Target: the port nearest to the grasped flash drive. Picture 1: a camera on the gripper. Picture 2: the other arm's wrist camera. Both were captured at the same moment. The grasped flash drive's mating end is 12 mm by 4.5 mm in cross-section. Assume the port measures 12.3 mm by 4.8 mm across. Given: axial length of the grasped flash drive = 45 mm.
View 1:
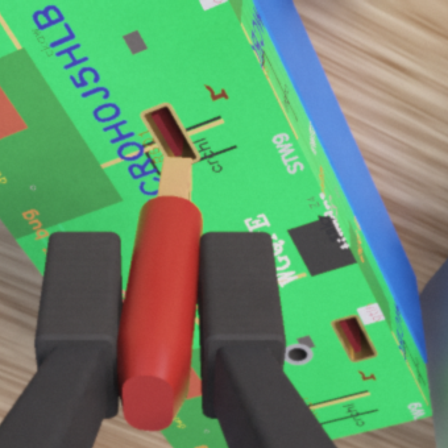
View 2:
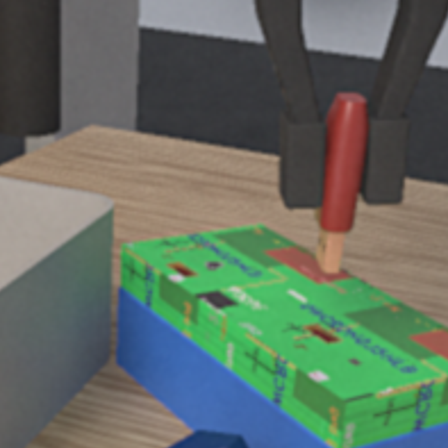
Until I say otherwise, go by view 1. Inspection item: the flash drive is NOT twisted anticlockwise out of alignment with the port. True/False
True
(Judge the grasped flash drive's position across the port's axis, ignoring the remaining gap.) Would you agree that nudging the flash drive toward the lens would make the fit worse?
Yes
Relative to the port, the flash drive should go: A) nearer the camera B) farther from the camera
B
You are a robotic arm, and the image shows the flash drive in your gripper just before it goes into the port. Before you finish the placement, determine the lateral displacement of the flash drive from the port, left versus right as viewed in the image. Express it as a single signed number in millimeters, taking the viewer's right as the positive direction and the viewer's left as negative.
+2 mm
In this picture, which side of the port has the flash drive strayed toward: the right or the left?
It has strayed toward the right.
